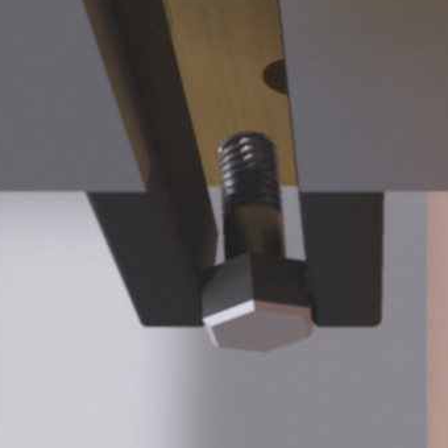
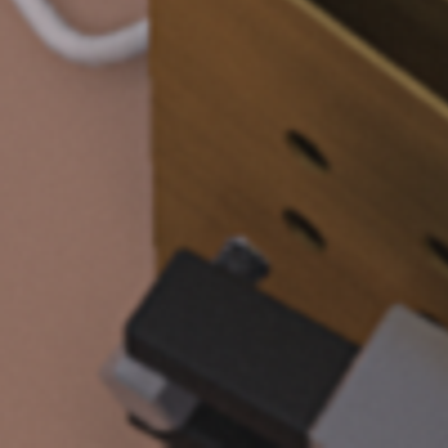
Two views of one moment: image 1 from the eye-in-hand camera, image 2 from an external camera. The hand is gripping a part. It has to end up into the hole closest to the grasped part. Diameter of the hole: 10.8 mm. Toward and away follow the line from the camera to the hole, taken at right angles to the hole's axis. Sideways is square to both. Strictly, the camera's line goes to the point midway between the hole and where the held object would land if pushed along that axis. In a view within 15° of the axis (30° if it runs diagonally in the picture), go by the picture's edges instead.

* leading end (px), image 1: (248, 147)
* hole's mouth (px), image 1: (294, 77)
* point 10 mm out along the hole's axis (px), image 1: (292, 128)
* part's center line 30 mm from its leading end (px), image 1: (258, 310)
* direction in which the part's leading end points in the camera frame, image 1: [-0.11, -0.89, 0.44]
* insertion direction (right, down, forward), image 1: [0.00, -0.92, 0.39]
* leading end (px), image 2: (251, 253)
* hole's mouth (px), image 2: (304, 230)
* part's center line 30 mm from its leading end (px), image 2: (147, 386)
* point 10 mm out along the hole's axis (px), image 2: (268, 268)
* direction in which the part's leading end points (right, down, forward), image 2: [0.57, -0.67, 0.47]
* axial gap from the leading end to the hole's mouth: 12 mm
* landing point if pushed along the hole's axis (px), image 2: (296, 205)
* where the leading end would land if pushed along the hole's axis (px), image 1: (252, 84)

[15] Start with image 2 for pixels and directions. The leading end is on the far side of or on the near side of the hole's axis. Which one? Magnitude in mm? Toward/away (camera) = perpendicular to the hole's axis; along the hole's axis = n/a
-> near side, 6 mm

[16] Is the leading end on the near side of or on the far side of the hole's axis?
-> near side

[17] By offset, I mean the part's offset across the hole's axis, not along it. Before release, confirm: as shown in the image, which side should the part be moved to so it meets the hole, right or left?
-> Right

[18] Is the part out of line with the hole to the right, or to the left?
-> left

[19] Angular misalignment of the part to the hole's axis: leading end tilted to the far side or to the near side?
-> near side

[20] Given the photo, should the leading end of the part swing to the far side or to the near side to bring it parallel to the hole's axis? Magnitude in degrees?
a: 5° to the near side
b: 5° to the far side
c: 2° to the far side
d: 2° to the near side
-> b

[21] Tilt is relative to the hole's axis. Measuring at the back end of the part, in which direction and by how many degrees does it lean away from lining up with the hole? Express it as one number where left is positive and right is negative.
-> -6°

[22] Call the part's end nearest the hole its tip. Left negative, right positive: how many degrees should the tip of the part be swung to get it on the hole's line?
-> 6°

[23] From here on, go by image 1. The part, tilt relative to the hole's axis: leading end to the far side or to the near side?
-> far side

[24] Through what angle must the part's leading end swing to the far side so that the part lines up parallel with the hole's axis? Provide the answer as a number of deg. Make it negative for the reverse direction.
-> -5

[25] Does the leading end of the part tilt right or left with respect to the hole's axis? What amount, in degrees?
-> left, 6°
